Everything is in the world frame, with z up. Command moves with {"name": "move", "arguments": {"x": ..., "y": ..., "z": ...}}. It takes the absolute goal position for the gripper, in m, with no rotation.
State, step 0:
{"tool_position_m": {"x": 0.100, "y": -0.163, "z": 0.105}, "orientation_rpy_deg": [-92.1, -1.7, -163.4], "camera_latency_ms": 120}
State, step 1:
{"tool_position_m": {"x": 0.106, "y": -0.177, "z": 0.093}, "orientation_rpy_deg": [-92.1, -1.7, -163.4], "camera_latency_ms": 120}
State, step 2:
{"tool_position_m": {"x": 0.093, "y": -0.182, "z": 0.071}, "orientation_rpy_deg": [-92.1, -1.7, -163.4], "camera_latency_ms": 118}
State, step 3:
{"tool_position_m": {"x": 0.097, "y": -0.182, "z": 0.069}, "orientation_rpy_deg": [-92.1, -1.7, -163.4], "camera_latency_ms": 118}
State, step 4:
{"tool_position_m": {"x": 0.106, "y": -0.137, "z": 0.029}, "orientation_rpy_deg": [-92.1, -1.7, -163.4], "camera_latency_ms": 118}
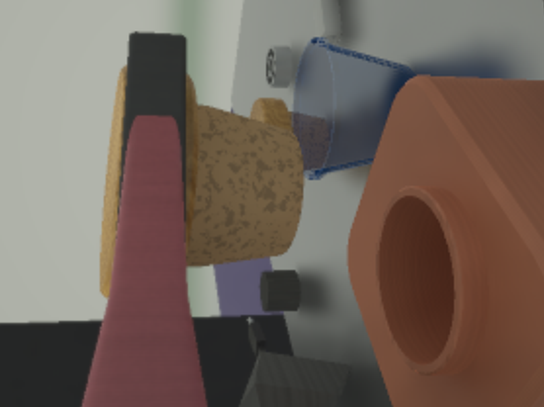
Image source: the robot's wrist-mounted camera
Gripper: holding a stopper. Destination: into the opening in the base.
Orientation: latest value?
[-92.1, -1.7, -163.4]
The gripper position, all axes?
{"x": 0.106, "y": -0.137, "z": 0.029}
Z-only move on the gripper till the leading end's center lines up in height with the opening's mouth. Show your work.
Now at {"x": 0.106, "y": -0.137, "z": 0.029}
Move by {"x": 0.000, "y": 0.000, "z": -0.023}
x: 0.106 + 0.000 = 0.106
y: -0.137 + 0.000 = -0.137
z: 0.029 - 0.023 = 0.006
Final answer: {"name": "move", "arguments": {"x": 0.106, "y": -0.137, "z": 0.006}}
